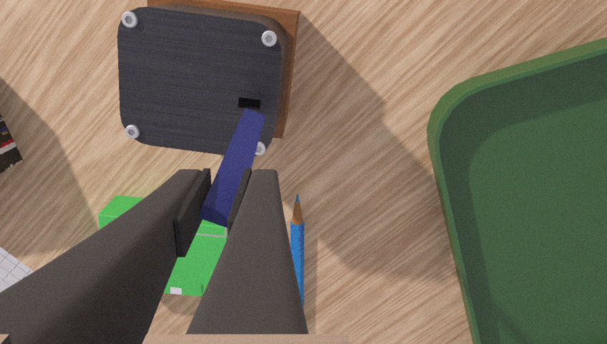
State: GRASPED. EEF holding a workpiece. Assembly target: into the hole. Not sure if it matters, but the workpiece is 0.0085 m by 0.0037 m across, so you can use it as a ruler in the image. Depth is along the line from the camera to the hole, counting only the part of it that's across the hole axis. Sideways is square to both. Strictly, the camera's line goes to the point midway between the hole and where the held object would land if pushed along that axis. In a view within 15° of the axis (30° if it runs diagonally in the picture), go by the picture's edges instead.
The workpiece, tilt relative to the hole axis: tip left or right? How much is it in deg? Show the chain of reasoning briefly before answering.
Tip at (253, 116)
50 mm back along its center line: (236, 165)
If it were straight, that would be at (230, 161)
The difference has a component of 7.1 px right
At about 3.44 px/mm, that's 7.1 / 3.44 = 2.1 mm
Its back end leans asin(2.1 / 50) = 2° that way, so its tip points left
Final answer: 2° left
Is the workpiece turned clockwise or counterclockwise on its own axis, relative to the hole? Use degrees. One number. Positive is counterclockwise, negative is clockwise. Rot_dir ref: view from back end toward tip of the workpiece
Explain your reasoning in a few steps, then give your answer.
Across its tip, its midline runs from (243, 112) to (263, 119)
Matched to the hole, that would run from (243, 114) to (264, 117)
So it's rolled about 15° clockwise
Final answer: -15
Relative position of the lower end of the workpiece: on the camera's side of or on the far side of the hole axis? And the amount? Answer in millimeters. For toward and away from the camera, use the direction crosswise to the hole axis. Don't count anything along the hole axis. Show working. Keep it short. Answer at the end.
Tip at (253, 116), hole at (249, 103)
Gap along the axis ≈ 7.7 mm
Pushed straight in, it lands at (256, 111)
Its miss has a component of 2.7 px away from the camera
Scale that way ≈ 2.33 px/mm
Offset = 2.7 / 2.33 = 1.2 mm
Final answer: 1.2 mm to the far side
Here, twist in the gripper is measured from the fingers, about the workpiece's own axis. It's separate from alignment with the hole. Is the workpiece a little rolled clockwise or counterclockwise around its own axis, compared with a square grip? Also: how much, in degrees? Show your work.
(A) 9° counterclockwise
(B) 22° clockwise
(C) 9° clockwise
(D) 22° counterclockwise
Across its tip, its midline runs from (243, 112) to (263, 119)
Square in the fingers, that would run from (243, 116) to (264, 116)
So it's rolled about 22° clockwise
Final answer: B
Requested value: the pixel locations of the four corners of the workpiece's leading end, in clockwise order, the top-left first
(245, 107), (265, 115), (262, 124), (242, 116)
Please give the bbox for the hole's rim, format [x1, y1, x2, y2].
[237, 97, 260, 110]
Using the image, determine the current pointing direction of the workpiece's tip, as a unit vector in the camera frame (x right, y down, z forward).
[0.01, -0.40, 0.92]
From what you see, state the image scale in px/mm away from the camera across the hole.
2.3
